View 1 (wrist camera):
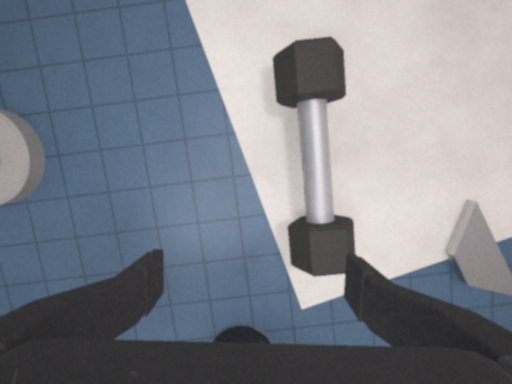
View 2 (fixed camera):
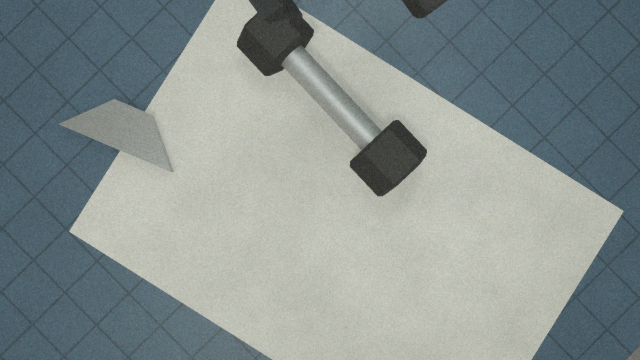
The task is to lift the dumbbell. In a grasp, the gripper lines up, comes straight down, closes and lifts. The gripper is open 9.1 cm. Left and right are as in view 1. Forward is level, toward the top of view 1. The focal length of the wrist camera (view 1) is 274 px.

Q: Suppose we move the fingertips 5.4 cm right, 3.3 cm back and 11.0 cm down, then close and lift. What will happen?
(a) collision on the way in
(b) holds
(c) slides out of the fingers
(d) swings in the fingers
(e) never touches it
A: d

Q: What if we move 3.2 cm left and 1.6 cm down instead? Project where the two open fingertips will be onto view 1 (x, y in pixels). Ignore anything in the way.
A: [116, 259] and [278, 263]

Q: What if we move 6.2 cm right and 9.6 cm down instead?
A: [275, 224] and [382, 227]
